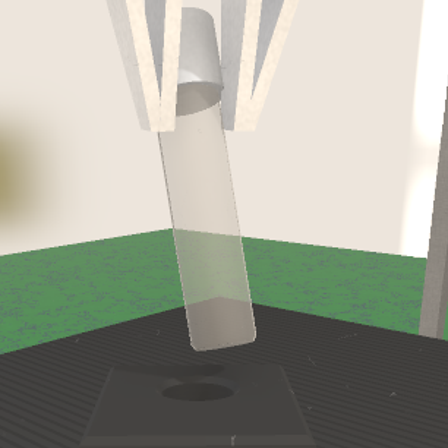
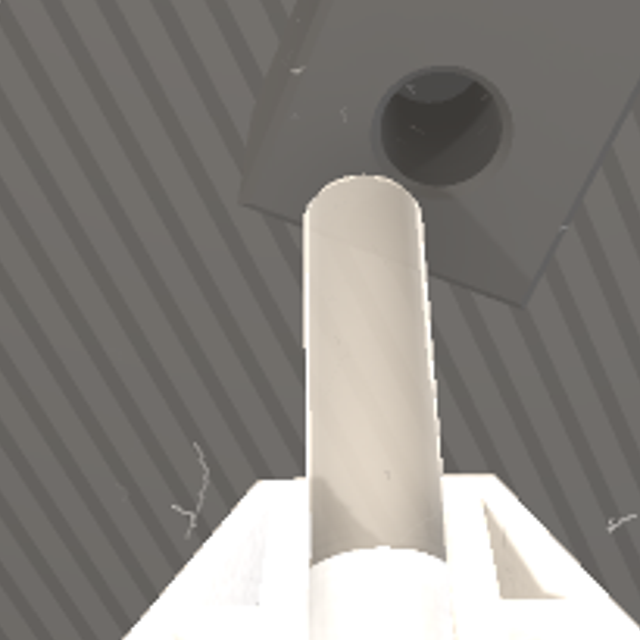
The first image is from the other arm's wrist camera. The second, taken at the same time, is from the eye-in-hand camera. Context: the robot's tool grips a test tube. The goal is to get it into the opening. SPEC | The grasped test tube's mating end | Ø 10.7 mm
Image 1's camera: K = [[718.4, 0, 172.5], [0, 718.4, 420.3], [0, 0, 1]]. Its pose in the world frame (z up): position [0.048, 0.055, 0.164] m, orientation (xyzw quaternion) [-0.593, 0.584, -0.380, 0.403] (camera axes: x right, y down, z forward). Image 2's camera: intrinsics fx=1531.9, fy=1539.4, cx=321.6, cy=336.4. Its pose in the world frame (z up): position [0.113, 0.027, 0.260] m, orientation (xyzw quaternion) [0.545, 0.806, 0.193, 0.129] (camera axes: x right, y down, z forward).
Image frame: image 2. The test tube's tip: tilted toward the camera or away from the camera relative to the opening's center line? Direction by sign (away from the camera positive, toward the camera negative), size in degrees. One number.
-20
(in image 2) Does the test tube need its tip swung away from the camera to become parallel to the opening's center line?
yes
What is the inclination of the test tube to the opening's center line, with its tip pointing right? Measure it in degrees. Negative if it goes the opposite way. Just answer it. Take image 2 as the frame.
0
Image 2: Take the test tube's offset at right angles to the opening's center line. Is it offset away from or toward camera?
Away
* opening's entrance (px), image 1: (197, 387)
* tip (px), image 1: (224, 345)
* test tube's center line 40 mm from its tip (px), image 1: (185, 100)
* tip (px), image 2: (362, 213)
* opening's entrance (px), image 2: (441, 133)
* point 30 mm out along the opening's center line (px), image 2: (461, 285)
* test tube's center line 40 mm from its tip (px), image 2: (379, 593)
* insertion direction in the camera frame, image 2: [0.02, -0.49, 0.87]
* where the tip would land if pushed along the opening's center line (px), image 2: (362, 193)
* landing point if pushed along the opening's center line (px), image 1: (224, 372)
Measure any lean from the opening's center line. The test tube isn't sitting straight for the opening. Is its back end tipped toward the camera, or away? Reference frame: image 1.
Away
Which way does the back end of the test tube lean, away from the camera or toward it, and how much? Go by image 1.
Away from the camera, 17 degrees.
